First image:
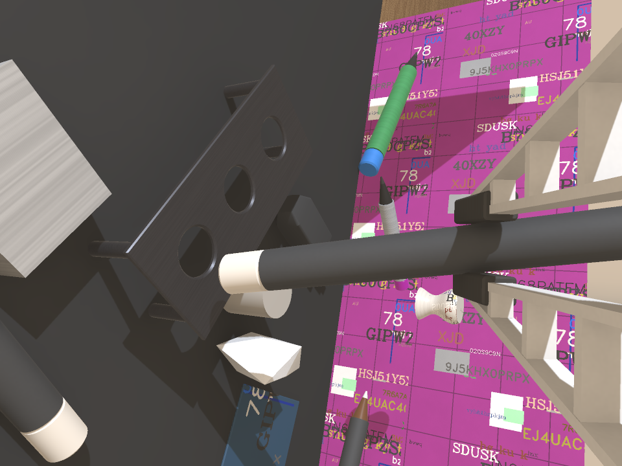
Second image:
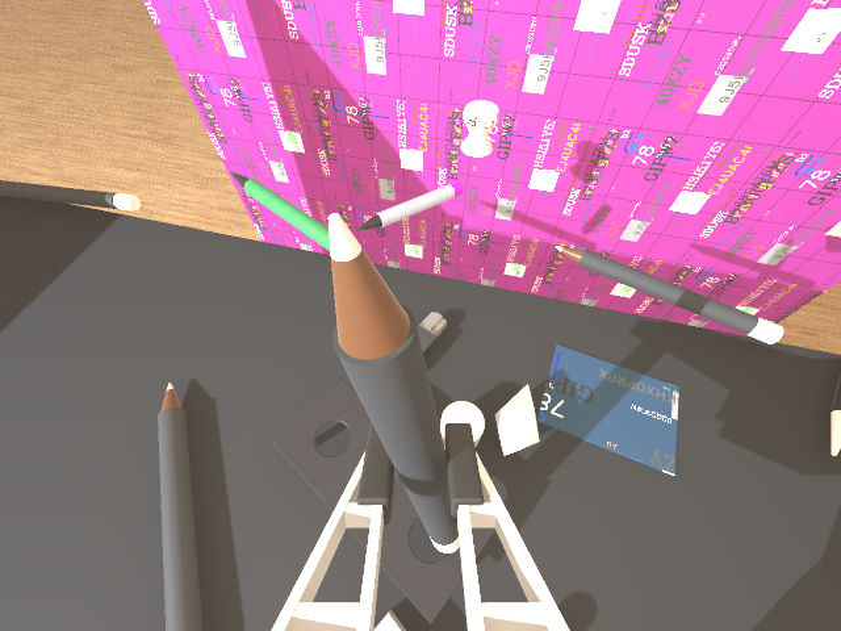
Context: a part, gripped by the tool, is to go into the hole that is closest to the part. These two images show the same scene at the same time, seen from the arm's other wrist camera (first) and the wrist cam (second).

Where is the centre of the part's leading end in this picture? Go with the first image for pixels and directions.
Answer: (227, 274)
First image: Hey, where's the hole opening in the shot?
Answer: (198, 251)
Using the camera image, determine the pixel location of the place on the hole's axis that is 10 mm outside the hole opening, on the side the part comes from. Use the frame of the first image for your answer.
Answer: (222, 252)
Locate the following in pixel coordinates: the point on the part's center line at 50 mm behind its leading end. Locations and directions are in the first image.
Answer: (384, 257)
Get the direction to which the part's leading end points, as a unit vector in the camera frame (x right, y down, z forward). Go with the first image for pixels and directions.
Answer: [-0.93, 0.12, 0.36]
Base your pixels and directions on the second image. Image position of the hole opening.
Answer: (429, 537)
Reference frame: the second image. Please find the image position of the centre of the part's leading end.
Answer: (447, 535)
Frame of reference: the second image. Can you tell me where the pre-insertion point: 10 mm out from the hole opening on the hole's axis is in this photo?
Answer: (430, 536)
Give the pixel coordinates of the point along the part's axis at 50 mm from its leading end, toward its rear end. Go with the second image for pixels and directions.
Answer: (432, 493)
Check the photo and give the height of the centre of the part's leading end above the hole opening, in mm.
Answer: 12.1 mm
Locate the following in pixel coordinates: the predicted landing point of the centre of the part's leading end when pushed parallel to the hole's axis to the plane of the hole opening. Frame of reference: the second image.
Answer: (445, 537)
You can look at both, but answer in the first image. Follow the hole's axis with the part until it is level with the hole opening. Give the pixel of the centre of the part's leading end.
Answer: (198, 272)
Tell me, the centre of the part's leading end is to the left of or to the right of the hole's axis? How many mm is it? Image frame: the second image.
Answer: right, 6.6 mm
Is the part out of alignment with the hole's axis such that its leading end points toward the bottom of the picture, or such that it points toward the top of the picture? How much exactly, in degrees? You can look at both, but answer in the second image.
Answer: down, 9°
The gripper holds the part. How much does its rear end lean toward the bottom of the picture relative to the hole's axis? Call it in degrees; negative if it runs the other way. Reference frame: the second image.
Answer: -9
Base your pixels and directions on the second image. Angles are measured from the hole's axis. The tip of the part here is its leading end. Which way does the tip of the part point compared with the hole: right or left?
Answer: Right
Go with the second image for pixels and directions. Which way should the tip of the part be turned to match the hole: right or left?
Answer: Left
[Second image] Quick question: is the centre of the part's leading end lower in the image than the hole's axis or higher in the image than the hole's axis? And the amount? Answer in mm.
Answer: higher, 0.3 mm
